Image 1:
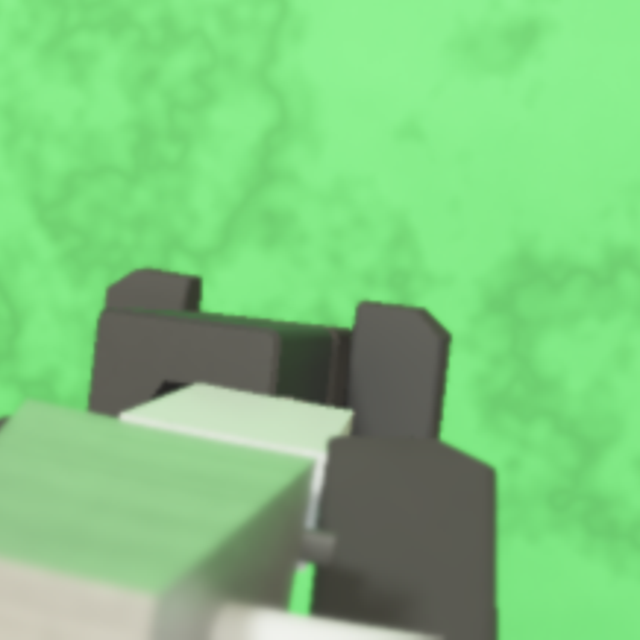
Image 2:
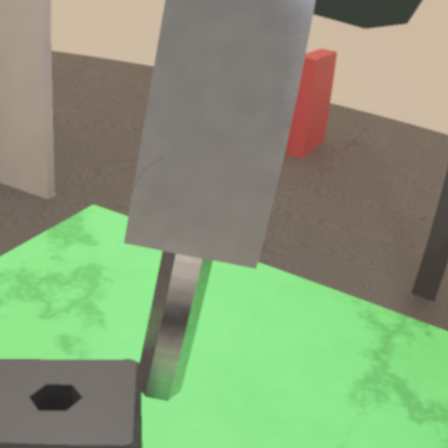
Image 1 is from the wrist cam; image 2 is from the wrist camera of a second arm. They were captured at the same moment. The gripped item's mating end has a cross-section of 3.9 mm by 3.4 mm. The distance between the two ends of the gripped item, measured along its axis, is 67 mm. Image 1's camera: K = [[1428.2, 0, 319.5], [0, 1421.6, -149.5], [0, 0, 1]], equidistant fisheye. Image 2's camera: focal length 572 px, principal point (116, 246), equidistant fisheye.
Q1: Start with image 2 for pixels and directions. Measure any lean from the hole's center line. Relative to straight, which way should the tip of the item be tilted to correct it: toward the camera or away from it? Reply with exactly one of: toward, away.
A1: toward
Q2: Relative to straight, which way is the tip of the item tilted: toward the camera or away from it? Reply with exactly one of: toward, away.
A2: away
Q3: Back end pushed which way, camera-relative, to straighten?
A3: Away from the camera.
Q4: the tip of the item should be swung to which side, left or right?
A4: right
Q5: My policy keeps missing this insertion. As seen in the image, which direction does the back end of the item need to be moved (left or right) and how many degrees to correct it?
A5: Left, 11.3 degrees
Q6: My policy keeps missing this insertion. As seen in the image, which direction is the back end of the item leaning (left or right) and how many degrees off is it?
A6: Right, 11.3 degrees
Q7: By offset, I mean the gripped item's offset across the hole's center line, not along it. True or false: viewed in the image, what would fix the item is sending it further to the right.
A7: False
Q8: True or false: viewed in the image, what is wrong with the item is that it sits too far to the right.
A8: True
